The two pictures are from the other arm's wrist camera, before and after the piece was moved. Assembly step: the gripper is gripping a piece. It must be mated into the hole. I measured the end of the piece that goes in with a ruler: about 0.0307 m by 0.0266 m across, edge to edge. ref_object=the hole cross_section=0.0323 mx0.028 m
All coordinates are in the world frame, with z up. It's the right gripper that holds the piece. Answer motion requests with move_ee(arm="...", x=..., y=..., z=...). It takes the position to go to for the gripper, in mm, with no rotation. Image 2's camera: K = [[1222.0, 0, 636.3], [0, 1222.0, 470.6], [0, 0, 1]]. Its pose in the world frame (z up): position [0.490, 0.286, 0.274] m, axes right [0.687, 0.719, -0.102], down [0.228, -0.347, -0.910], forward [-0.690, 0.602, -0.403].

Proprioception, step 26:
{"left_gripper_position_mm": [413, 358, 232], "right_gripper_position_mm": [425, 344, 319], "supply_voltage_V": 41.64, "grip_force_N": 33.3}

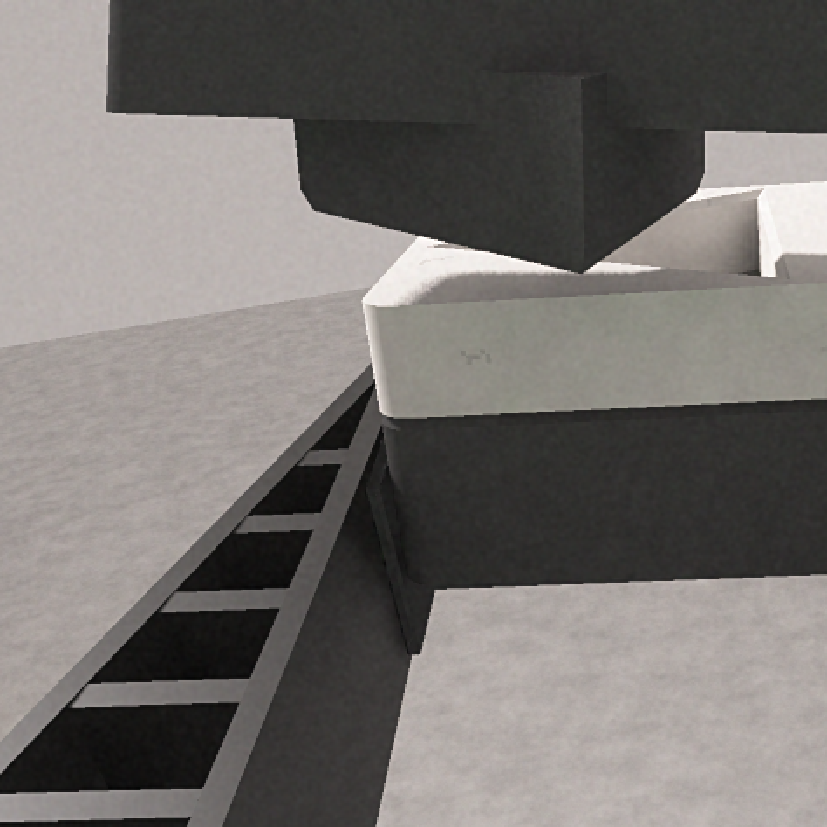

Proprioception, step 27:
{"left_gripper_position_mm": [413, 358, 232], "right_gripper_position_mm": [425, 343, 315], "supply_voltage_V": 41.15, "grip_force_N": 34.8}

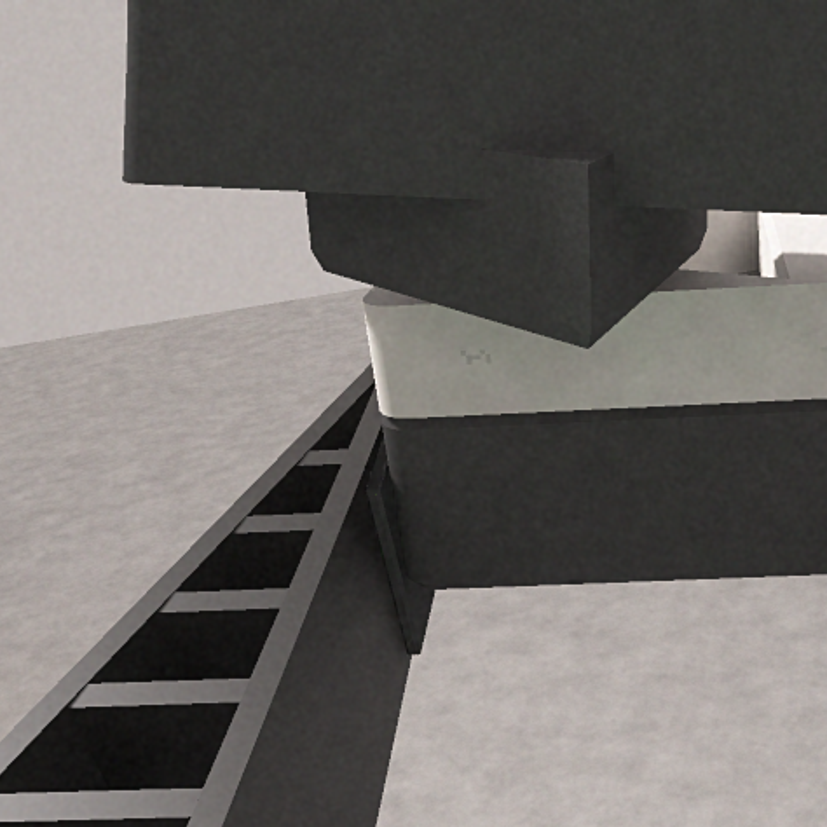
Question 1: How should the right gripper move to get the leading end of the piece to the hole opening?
move_ee(arm="right", x=417, y=363, z=313)

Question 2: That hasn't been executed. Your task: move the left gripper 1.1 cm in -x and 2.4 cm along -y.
move_ee(arm="left", x=402, y=334, z=232)
